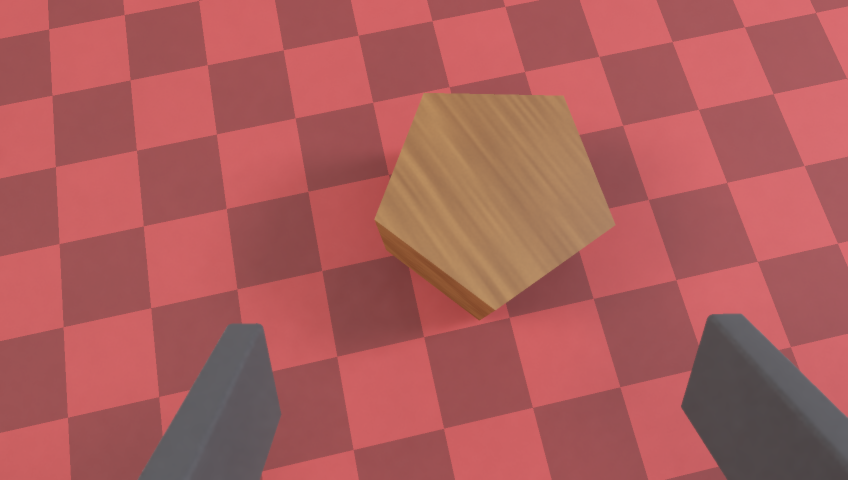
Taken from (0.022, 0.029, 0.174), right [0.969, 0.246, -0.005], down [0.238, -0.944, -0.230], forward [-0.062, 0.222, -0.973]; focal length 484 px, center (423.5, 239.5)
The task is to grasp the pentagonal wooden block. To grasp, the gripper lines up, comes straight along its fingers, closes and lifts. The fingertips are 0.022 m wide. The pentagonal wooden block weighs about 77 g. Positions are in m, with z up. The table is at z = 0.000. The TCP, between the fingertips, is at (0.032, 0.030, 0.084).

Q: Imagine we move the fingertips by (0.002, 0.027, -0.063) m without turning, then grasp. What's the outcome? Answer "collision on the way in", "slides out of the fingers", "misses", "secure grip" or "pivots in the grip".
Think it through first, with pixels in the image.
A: Open fingertips: (368, 280) and (602, 276)
Their height above the table: 0.021 m
Way in: clear.
The fingers overlap it by 0.023 m from their tips.
They meet a corner or a slope.
That's too steep for friction to hold.
Answer: slides out of the fingers
